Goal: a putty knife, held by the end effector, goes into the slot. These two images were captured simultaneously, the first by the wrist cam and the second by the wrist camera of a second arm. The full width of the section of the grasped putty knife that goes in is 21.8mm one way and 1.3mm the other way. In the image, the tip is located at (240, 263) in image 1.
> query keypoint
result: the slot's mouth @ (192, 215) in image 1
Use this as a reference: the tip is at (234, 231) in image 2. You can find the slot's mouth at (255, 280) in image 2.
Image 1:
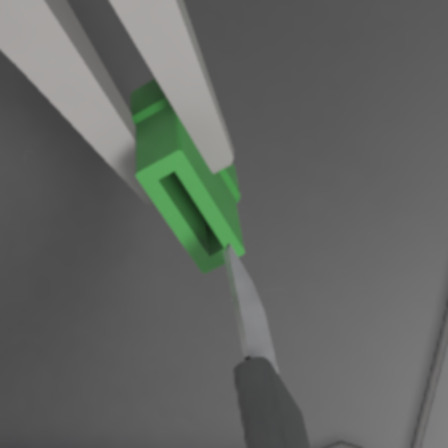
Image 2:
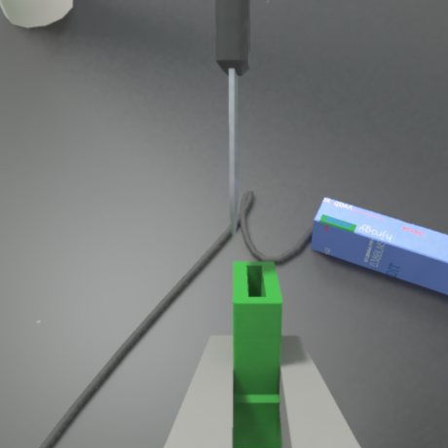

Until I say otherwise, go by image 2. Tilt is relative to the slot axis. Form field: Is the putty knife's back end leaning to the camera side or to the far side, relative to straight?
The back end leans 4° to the far side.
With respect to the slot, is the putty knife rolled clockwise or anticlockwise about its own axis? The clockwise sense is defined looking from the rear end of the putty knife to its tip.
Clockwise
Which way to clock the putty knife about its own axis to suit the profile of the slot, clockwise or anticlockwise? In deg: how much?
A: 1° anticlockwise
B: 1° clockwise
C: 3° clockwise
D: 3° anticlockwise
D
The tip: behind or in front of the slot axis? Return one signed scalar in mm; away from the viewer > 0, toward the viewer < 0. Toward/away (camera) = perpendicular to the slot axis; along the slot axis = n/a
12.1
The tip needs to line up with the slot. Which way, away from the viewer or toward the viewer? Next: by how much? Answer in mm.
12.1 mm toward
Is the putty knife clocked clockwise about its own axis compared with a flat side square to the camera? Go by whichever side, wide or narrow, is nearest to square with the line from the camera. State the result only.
Yes
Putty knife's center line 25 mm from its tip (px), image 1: (254, 329)
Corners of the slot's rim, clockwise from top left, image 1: (157, 180), (174, 170), (224, 248), (209, 256)
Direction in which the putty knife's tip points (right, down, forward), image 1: [-0.15, -0.74, 0.66]
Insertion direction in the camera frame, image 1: [-0.11, -0.69, 0.71]
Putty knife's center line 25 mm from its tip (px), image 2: (233, 146)
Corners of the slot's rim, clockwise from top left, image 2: (246, 265), (261, 265), (266, 297), (248, 297)
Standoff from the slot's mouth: 11.0 mm
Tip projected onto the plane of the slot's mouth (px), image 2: (234, 266)
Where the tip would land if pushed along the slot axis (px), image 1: (236, 240)
